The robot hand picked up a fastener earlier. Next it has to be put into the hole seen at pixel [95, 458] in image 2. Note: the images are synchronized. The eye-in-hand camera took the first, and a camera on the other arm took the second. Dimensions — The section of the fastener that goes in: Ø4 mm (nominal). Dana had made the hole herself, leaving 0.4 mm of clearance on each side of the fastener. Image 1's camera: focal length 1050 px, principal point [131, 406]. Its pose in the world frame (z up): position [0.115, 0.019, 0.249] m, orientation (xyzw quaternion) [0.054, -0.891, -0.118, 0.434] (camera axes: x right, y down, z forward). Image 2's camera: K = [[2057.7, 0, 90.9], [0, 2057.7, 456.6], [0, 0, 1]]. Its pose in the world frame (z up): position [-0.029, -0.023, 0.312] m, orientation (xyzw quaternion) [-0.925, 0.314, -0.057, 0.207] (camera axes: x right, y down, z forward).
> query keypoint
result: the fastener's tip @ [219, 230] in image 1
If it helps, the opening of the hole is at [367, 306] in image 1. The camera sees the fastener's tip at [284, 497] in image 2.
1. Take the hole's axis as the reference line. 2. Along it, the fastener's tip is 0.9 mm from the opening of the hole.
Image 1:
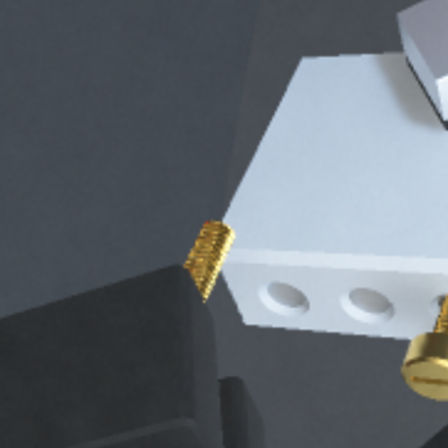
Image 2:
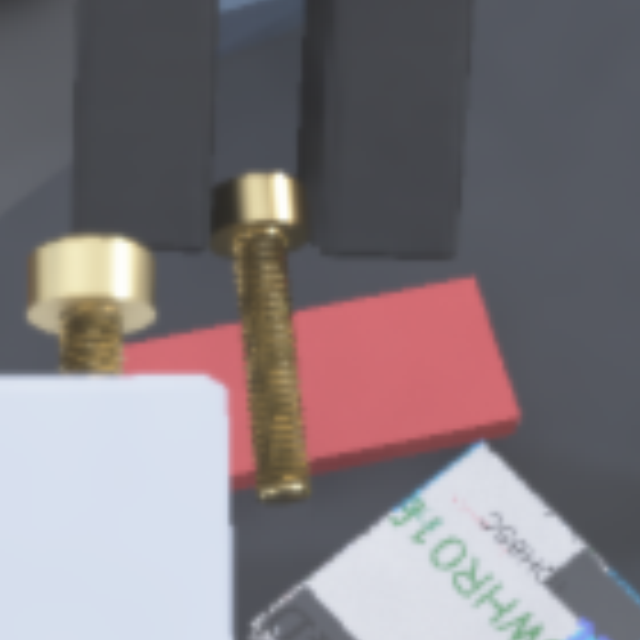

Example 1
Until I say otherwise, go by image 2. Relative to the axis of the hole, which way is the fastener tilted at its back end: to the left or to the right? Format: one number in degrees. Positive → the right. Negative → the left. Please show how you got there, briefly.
Tip at [284, 497]
20 mm back along its center line: [258, 234]
If it were straight, that would be at [276, 230]
The difference has a component of 18.0 px to the left
At about 13.78 px/mm, that's 18.0 / 13.78 = 1.3 mm
Its back end leans asin(1.3 / 20) = 4° that way, so its tip points to the right
=> -4
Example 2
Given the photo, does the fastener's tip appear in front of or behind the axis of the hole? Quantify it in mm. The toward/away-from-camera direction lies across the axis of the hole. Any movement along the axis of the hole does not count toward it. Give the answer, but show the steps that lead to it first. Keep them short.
Image 2: tip at [284, 497], hole at [95, 458]
Image 1: tip at [219, 230], hole at [367, 306]
Let g be the gap along the axis, d the offset away from image 2's camera, and s the offset to the right in image 2
s ≈ 12.5 mm
In image 2 it looks -2.8 mm out along the axis: 0.97 g - 0.26 d + 0.01 s = -2.8
In image 1 it looks -18.6 mm across the axis (right is positive): -0.92 d - 0.4 s = -18.6
Solving: g = 0.9 mm, d = 14.8 mm
=> 14.8 mm behind
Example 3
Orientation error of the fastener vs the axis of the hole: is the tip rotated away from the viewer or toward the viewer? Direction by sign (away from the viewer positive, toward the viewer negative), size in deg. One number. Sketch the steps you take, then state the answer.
Tip at [284, 497]
20 mm back along its center line: [258, 234]
If it were straight, that would be at [276, 230]
The difference has a component of 2.7 px away from the viewer
At about 5.01 px/mm, that's 2.7 / 5.01 = 0.5 mm
Its back end leans asin(0.5 / 20) = 1° that way, so its tip points toward the viewer
=> -1
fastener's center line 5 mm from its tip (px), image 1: [203, 264]
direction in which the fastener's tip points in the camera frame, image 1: [0.39, -0.84, 0.38]
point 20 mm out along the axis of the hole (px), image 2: [94, 164]
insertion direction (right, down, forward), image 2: [0.00, 0.97, -0.26]
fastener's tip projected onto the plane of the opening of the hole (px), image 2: [284, 510]
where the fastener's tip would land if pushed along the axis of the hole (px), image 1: [222, 224]
